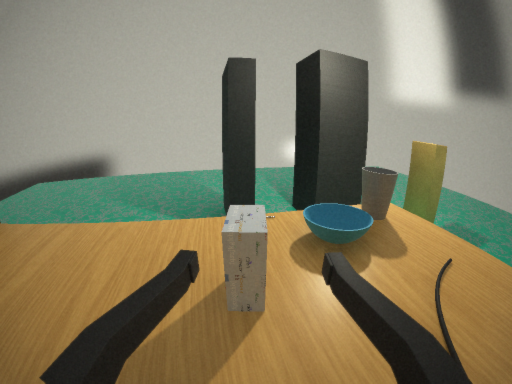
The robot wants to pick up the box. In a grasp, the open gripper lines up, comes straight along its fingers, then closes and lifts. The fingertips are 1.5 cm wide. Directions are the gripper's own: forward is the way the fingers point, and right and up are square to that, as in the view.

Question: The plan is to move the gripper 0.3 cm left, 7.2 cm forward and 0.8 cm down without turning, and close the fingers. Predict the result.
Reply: It's held firmly, and lifts cleanly.
